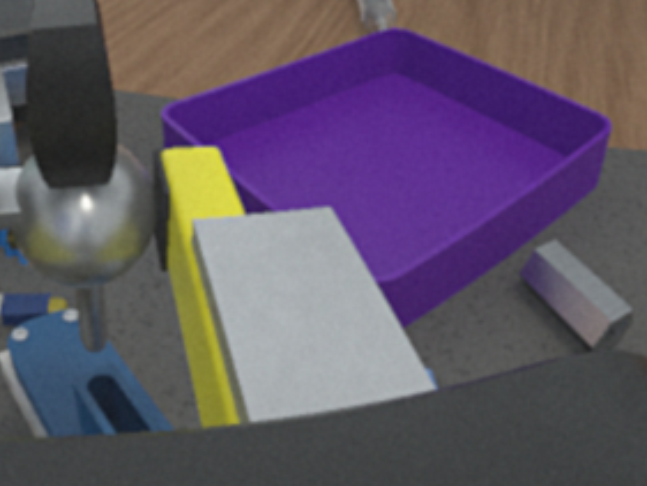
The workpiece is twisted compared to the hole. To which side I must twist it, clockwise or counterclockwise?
Counterclockwise

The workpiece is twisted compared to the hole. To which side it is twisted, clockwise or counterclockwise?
Clockwise

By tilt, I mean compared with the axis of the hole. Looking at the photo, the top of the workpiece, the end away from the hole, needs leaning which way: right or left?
left

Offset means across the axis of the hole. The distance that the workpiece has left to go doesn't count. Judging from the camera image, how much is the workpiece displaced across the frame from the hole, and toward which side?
2.4 mm toward the left

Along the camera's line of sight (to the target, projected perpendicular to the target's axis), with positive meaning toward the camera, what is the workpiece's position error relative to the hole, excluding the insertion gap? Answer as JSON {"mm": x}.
{"mm": -2.8}
